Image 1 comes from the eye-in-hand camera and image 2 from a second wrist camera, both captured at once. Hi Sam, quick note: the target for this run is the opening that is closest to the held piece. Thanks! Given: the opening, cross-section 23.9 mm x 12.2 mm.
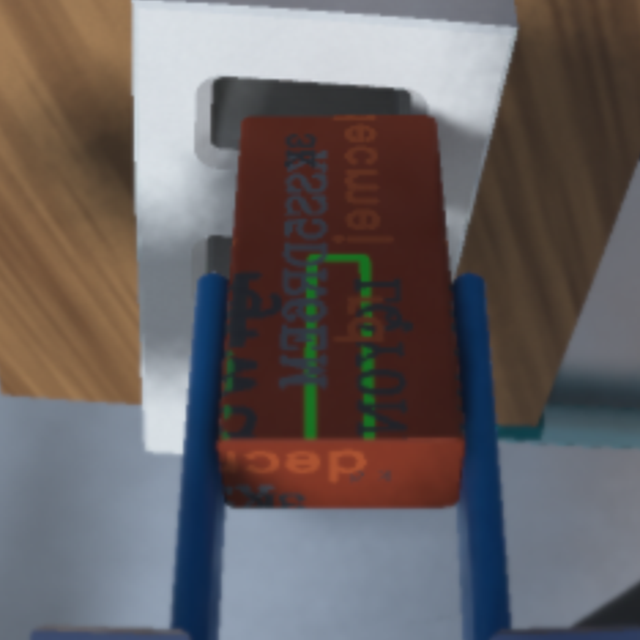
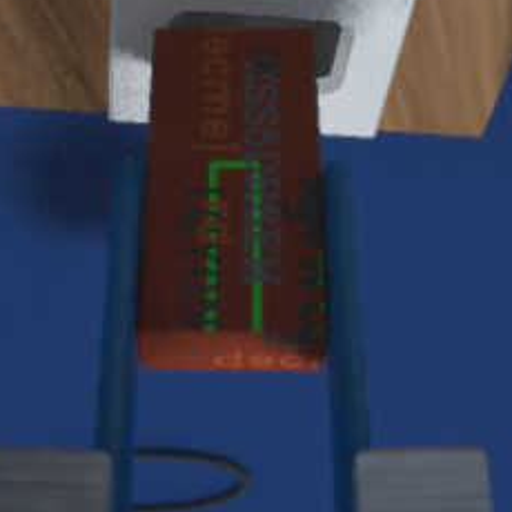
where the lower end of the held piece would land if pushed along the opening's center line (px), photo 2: (234, 44)
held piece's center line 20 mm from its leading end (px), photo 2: (233, 165)
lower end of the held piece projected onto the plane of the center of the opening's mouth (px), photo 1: (339, 141)
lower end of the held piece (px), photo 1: (339, 151)
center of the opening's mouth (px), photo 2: (258, 54)
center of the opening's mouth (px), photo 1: (309, 129)
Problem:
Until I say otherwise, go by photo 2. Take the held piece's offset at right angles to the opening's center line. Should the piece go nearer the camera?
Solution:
No
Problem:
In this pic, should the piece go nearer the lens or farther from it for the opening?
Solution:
Farther
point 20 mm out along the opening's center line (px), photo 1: (306, 257)
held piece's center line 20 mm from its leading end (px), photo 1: (340, 270)
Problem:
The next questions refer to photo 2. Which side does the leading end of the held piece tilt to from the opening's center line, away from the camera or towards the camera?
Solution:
towards
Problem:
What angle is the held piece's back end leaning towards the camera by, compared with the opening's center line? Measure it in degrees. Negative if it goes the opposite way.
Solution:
-5
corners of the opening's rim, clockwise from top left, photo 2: (181, 18), (344, 30), (330, 87), (176, 76)
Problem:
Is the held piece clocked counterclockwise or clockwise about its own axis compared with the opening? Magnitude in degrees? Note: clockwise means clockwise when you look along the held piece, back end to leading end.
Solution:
6° counterclockwise
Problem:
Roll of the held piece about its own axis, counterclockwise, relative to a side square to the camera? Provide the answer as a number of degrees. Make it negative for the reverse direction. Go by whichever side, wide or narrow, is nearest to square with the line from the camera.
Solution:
0
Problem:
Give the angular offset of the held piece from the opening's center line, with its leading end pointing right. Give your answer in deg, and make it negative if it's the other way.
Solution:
0
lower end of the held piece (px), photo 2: (234, 51)
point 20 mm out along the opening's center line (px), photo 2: (260, 158)
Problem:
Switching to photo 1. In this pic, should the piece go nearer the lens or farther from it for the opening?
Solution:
Nearer
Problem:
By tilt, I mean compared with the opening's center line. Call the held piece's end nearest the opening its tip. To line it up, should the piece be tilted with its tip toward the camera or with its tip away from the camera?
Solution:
Tilt it 5° with its tip toward the camera.
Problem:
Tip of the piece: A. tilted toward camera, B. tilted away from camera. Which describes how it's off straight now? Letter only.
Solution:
B
